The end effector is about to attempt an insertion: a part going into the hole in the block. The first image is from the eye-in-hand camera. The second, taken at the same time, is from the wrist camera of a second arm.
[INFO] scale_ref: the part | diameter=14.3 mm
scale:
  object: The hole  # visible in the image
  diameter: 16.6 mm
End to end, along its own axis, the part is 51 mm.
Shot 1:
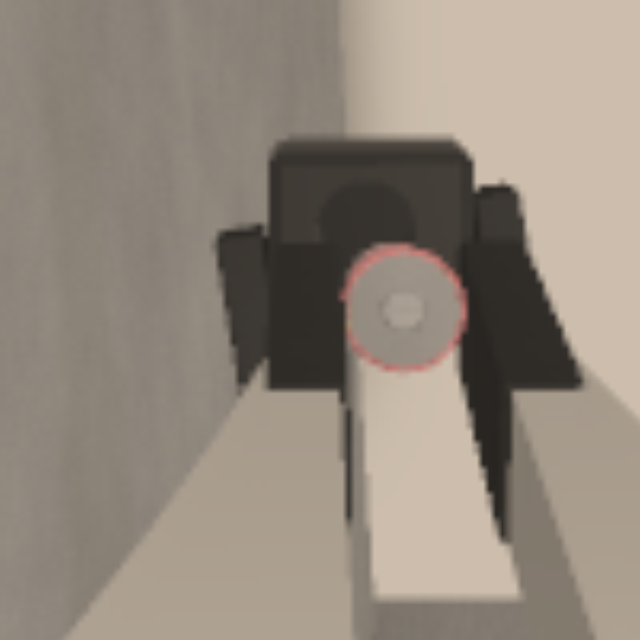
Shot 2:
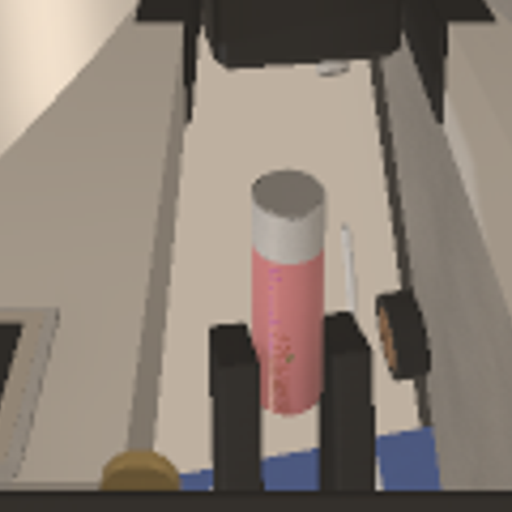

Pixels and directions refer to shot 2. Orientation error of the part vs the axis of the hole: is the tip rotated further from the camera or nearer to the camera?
nearer
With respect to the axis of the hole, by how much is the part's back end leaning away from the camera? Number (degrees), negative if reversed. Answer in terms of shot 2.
9.9
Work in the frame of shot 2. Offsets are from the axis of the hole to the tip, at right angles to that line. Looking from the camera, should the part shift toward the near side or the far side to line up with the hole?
Far side
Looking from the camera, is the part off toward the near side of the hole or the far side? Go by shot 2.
Near side
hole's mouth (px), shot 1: [366, 230]
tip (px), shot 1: [394, 290]
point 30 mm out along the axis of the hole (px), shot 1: [373, 266]
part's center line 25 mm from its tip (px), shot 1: [398, 299]
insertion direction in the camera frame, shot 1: [0.01, -0.12, 0.99]
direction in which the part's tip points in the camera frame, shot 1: [0.04, 0.05, 1.00]
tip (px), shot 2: [288, 192]
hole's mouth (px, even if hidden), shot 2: [300, 41]
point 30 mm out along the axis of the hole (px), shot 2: [299, 187]
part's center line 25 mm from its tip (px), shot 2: [287, 294]
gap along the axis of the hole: 28.4 mm
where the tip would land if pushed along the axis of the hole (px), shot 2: [288, 50]
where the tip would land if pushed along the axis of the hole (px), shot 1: [385, 254]
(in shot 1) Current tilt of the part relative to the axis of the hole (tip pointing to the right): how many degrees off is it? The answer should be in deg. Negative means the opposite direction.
1.7
